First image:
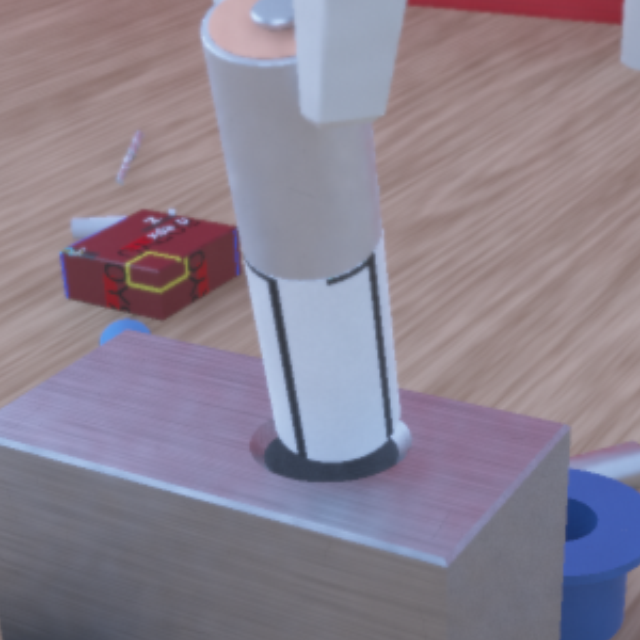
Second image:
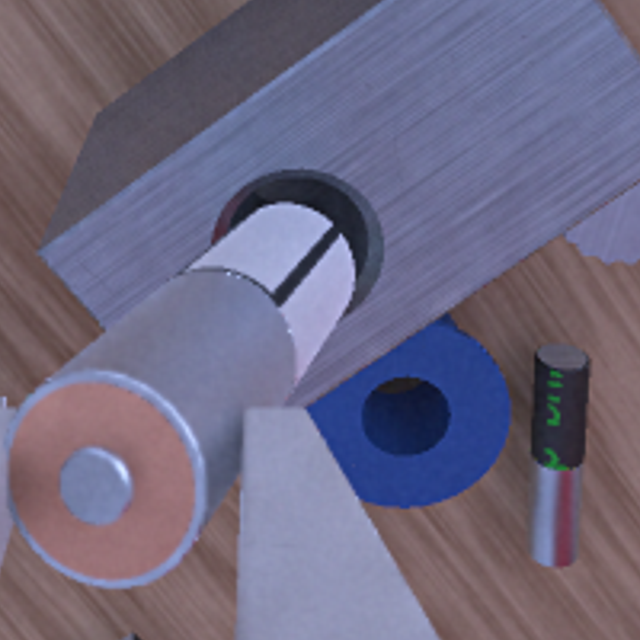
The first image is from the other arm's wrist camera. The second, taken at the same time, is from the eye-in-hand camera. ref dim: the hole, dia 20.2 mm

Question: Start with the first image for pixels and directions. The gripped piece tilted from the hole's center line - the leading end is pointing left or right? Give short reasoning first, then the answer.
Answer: Leading end at (337, 417)
50 mm back along its center line: (296, 129)
If it were straight, that would be at (324, 72)
The difference has a component of 29.7 px left
At about 8.03 px/mm, that's 29.7 / 8.03 = 3.7 mm
Its back end leans asin(3.7 / 50) = 4° that way, so its leading end points right
Answer: right
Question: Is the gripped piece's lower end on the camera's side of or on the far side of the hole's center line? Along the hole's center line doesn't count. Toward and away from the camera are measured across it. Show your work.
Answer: The first image: leading end at (337, 417), hole at (330, 441)
The second image: leading end at (288, 269), hole at (297, 250)
Let g be the gap along the axis, d the offset away from the first image's camera, and s the offset to the right in the first image
s ≈ 1.2 mm
In the first image it looks 3.4 mm out along the axis: 0.88 g + 0.48 d = 3.4
In the second image it looks -1.4 mm across the axis (right is positive): 0.9 d - 0.43 s = -1.4
Solving: g = 4.4 mm, d = -1.0 mm
Answer: camera's side
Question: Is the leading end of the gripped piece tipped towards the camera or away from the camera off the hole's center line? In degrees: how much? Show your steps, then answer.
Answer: If it were straight, the gripped piece would be seen about 62° from end-on
It's seen about 45° from end-on
Its back end leans 62 - 45 = 17° towards the camera, so its leading end points away from the camera
Answer: 17 degrees away
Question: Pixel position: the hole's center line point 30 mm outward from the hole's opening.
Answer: (322, 250)
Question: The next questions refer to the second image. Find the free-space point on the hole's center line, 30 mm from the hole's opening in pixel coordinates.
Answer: (304, 366)
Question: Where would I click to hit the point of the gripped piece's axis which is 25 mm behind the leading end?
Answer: (236, 327)
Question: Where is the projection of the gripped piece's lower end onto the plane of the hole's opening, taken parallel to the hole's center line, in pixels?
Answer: (288, 255)
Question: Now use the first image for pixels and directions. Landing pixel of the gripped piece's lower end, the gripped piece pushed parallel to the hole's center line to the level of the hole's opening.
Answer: (338, 444)
